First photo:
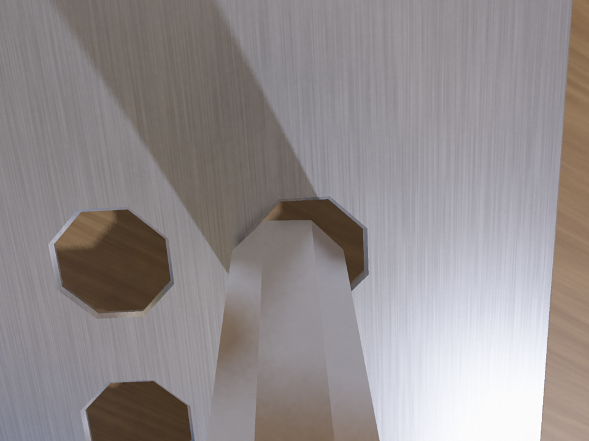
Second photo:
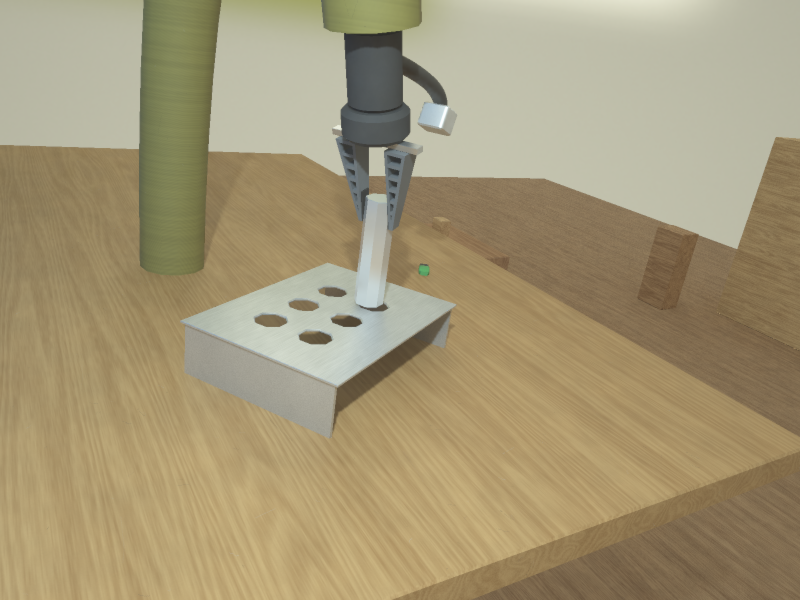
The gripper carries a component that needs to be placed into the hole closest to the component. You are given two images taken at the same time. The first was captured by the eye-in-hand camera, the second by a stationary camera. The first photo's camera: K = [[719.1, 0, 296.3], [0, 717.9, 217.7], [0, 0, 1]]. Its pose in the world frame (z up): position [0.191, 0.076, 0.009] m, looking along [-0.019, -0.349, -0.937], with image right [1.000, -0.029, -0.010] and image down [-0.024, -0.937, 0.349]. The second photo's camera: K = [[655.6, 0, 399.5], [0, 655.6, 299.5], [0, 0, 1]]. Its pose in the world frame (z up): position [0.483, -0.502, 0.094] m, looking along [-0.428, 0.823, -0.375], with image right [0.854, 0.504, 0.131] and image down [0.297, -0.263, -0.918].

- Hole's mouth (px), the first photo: [307, 254]
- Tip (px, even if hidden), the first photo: [287, 269]
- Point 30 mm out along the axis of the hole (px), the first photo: [308, 313]
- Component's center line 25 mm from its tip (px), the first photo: [289, 324]
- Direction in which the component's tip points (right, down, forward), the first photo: [-0.02, -0.40, 0.92]
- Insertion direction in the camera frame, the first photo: [0.01, -0.35, 0.94]
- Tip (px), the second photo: [368, 301]
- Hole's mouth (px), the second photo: [373, 305]
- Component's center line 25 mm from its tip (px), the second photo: [371, 278]
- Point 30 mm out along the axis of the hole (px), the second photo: [377, 276]
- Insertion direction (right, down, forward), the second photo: [-0.13, 0.92, 0.37]
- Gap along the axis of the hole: 0.27 cm
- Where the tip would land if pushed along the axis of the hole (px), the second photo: [368, 304]
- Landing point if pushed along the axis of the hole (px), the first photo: [288, 264]

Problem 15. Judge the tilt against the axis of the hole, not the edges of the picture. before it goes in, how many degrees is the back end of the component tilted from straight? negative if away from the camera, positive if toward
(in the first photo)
-3°

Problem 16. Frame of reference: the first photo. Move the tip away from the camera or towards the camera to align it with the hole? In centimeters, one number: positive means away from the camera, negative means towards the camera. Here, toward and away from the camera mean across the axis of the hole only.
-0.28

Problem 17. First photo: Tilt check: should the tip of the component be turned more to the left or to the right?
right
